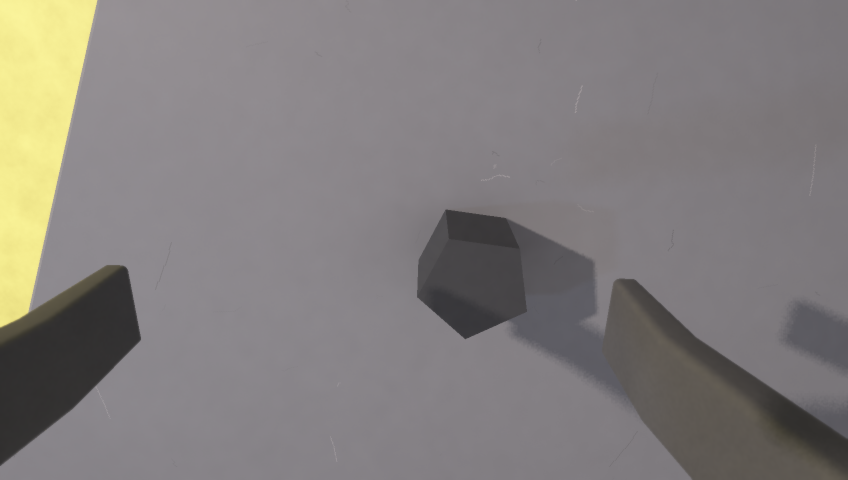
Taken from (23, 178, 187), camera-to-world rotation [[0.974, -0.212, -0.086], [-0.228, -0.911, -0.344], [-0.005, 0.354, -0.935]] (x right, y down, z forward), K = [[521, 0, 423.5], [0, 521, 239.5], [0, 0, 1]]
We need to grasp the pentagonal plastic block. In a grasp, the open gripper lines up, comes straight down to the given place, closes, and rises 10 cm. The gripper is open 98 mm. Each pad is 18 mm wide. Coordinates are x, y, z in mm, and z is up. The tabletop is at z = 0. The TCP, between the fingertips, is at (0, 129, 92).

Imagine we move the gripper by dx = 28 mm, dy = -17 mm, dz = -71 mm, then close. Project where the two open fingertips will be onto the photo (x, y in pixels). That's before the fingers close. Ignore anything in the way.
(341, 233) and (629, 241)

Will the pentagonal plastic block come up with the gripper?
Yes

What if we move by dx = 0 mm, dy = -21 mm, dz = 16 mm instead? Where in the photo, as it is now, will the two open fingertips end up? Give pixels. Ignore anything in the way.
(135, 438) and (646, 451)

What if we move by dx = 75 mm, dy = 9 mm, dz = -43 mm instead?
(467, 144) and (835, 154)
